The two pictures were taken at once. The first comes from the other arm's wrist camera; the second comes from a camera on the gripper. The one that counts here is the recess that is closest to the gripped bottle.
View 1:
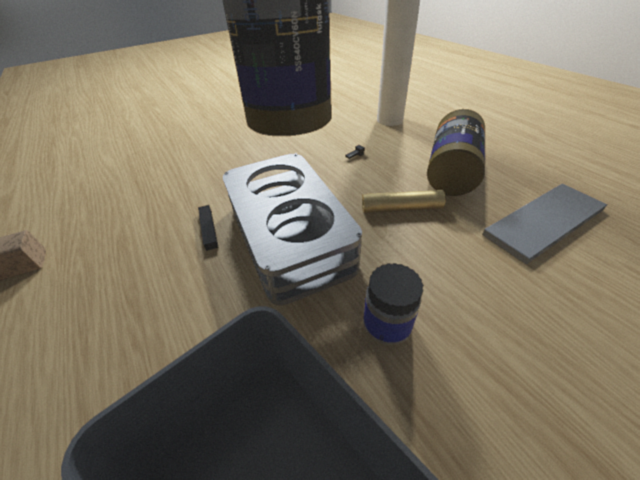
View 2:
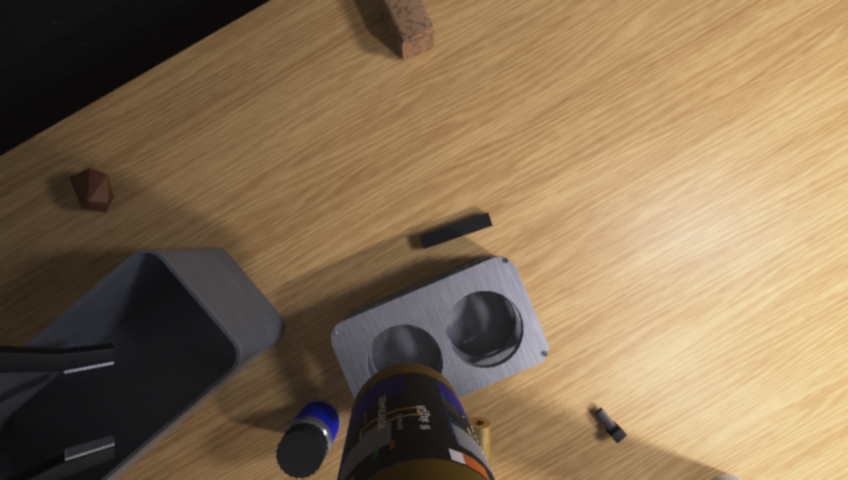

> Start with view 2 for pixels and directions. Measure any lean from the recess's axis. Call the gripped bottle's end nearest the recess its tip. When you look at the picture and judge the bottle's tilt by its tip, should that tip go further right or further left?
The tip should go further right.
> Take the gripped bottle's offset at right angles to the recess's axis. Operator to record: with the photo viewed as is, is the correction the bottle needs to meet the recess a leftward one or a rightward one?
Leftward
